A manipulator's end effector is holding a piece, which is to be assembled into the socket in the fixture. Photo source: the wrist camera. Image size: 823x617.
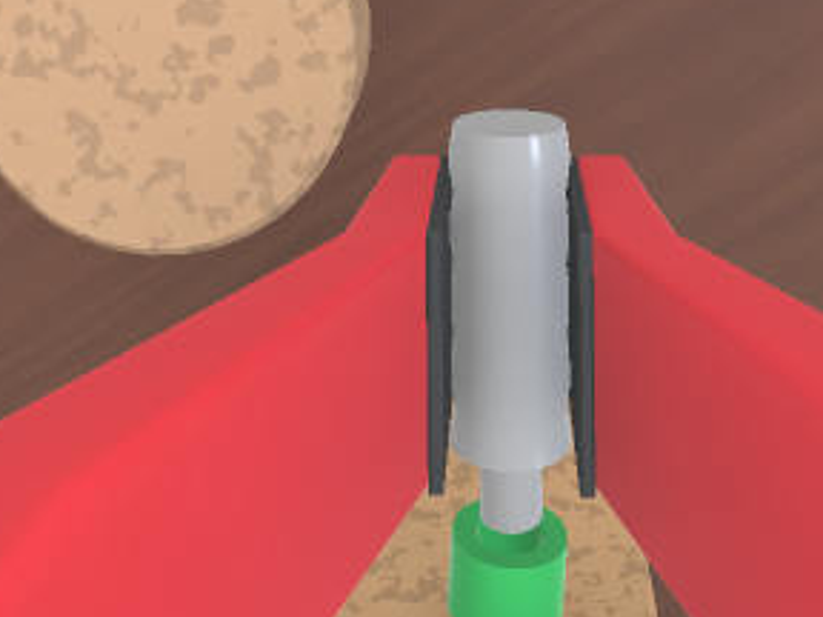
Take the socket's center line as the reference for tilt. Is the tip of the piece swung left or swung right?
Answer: It's swung right.
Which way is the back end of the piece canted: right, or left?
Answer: It's canted left.
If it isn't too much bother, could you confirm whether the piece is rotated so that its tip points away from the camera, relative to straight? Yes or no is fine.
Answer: No
